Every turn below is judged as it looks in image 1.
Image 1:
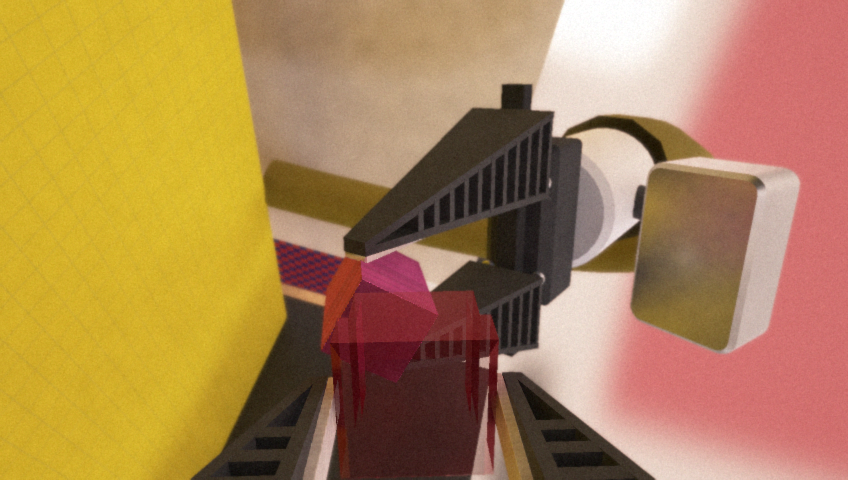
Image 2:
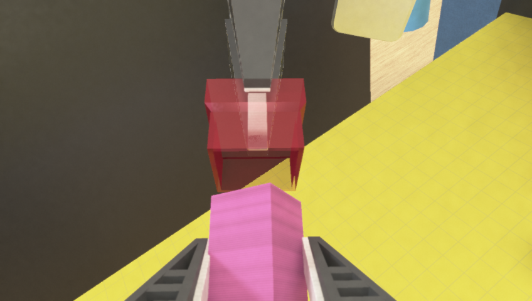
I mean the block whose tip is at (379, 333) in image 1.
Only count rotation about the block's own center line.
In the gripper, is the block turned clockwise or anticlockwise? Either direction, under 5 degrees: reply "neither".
Clockwise
